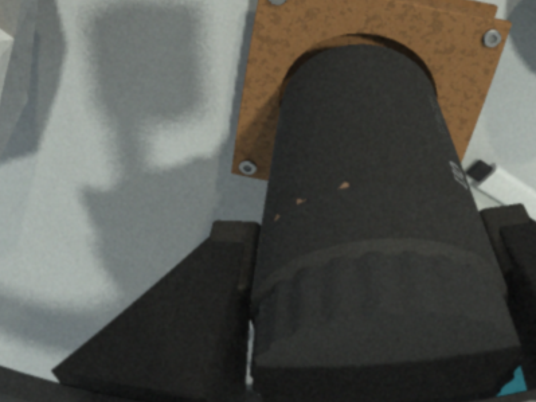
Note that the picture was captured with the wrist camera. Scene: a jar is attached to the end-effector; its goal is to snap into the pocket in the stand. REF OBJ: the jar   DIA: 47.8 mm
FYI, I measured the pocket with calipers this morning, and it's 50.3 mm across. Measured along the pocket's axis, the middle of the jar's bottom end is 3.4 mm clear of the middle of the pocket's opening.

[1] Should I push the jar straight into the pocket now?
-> Yes. It's lined up and straight, so guide it straight in.
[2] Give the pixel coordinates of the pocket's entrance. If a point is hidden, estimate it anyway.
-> (358,105)
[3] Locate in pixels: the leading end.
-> (358,111)
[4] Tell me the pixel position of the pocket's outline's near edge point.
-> (352,33)
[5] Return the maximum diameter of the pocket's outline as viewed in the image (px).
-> 159
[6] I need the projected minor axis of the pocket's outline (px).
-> 134
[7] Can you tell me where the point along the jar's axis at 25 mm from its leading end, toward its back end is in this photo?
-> (363,159)
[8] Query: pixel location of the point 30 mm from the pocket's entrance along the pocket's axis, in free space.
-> (363,163)
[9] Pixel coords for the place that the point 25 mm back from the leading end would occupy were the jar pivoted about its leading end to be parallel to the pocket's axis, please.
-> (363,159)
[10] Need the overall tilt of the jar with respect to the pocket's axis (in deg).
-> 0
